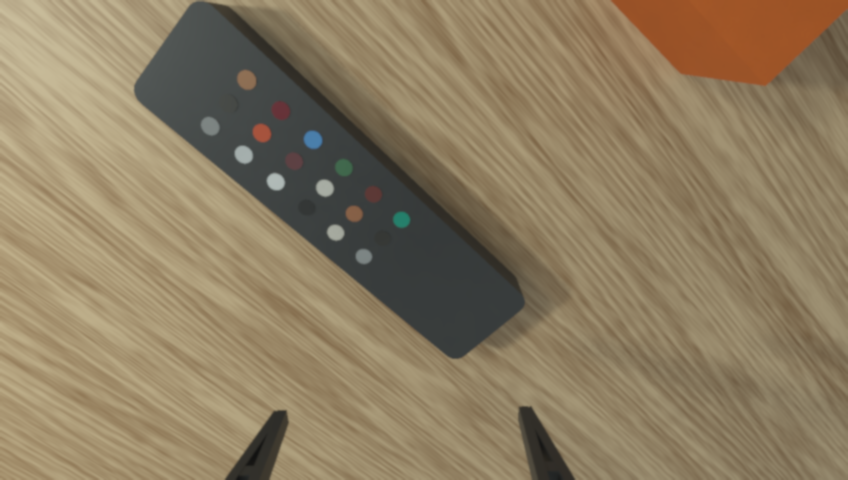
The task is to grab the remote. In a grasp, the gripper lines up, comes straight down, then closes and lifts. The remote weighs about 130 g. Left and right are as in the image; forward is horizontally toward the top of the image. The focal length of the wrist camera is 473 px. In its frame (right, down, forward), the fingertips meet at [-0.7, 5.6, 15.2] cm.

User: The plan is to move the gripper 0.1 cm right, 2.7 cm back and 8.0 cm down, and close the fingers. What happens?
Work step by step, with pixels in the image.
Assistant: Open fingertips: [339, 340] and [487, 337]
Their height above the table: 0.8 cm
Way in: clear.
The fingers overlap it by 1.1 cm from their tips.
They only catch its edge, so the first finger pushes it aside.
Answer: A finger catches its edge, and pushes it aside.
